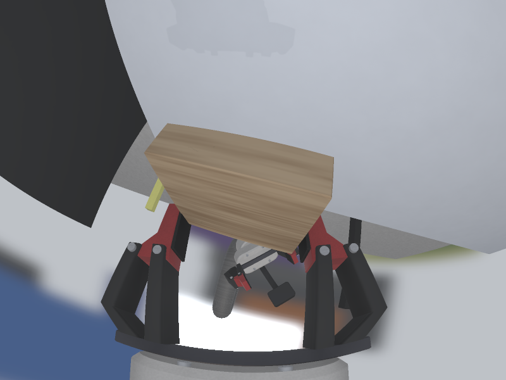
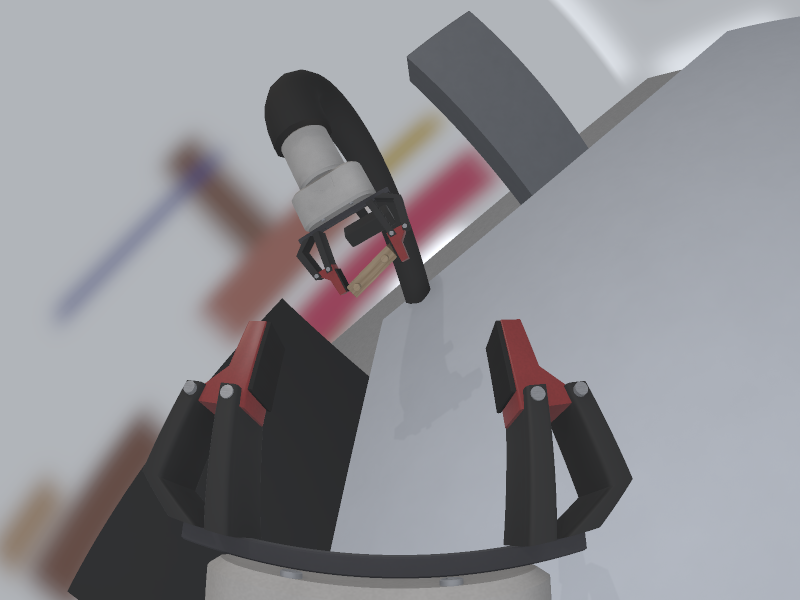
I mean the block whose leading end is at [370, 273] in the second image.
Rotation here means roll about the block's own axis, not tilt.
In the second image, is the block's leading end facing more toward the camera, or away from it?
toward
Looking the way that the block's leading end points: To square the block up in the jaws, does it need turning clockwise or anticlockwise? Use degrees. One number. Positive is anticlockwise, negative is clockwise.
16.6
